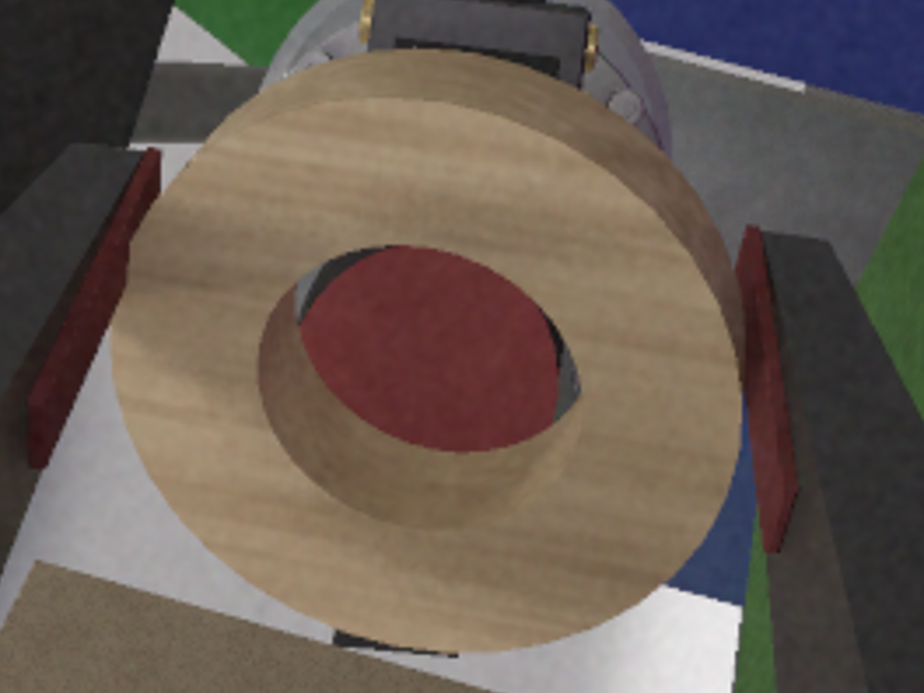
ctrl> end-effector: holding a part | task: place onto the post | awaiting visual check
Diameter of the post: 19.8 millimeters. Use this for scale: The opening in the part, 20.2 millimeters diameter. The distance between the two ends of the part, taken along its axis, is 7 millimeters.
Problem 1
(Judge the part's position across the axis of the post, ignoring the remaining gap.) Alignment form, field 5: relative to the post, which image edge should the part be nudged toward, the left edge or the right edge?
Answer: Left edge
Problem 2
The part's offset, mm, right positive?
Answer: 1.5 mm
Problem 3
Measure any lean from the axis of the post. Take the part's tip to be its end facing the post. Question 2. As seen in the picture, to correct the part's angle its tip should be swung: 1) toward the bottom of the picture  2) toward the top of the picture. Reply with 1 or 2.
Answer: 1
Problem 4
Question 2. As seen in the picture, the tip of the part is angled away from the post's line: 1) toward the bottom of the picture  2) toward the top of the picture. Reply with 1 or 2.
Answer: 2
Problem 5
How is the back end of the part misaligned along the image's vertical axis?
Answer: Tilted down
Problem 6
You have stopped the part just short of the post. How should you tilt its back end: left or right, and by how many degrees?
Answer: Right, 12°
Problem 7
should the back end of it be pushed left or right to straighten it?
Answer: right
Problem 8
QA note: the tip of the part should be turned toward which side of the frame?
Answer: Left
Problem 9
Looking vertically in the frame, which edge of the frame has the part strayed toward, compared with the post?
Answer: The top edge
